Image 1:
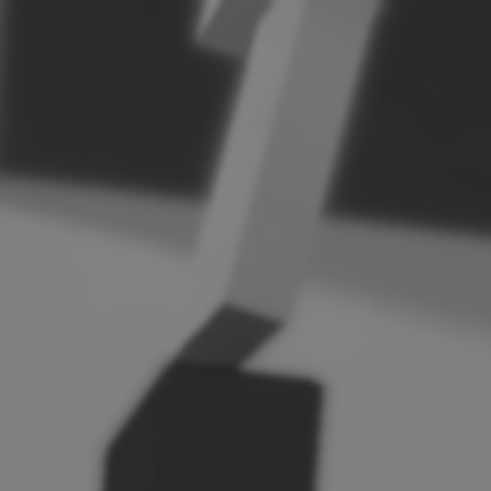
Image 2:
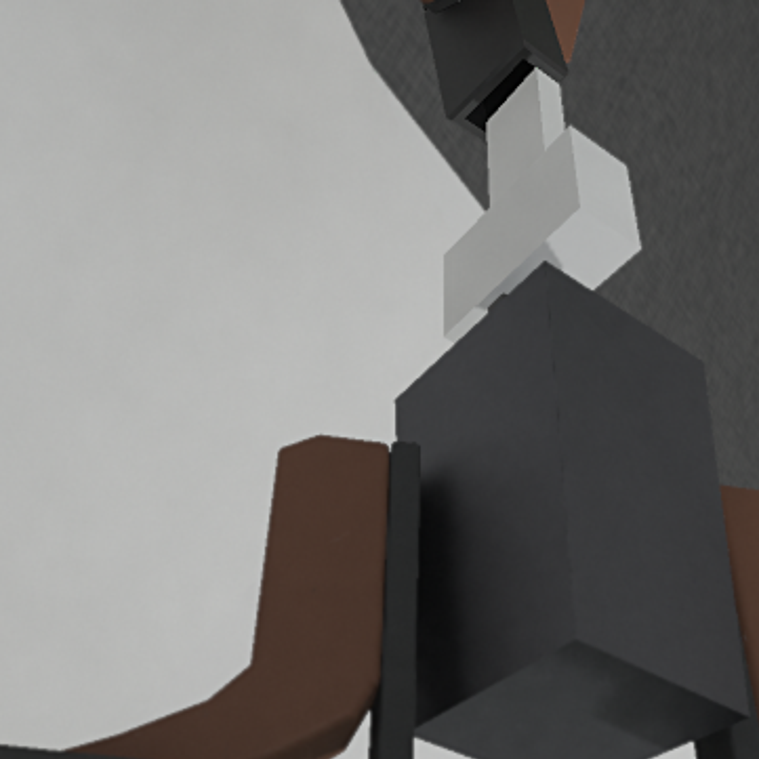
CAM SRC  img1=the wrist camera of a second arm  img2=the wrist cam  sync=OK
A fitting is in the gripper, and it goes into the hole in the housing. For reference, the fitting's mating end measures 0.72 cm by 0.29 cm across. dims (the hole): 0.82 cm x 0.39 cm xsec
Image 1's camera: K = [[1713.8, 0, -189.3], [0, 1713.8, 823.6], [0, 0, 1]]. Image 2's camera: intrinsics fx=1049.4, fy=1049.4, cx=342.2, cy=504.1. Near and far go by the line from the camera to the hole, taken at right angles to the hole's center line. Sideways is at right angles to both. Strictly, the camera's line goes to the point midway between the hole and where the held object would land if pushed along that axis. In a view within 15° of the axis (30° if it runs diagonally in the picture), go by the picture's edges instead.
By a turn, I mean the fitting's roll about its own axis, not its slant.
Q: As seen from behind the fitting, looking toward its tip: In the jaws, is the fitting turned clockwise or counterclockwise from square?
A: Clockwise
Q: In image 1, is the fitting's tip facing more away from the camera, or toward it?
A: Toward
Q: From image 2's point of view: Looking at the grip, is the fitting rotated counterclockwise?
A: No
